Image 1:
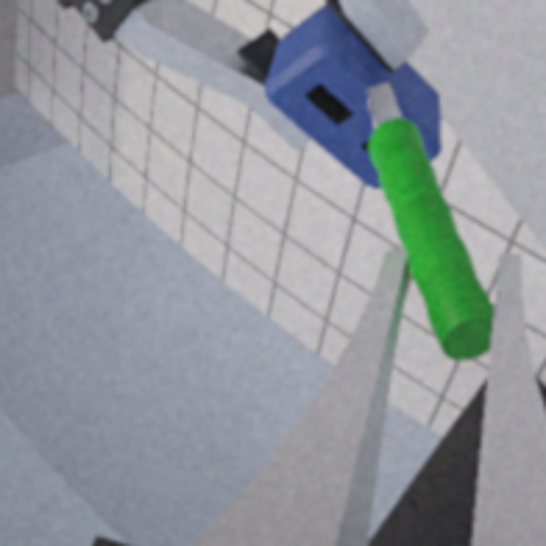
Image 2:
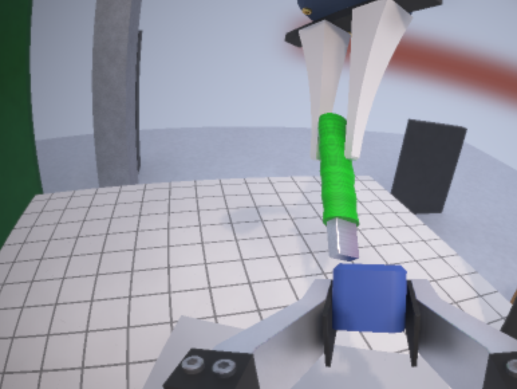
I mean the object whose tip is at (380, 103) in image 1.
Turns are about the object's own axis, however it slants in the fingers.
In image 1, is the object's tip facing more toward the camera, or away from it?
away
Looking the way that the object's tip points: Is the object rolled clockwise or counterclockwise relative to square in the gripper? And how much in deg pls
clockwise, 2°
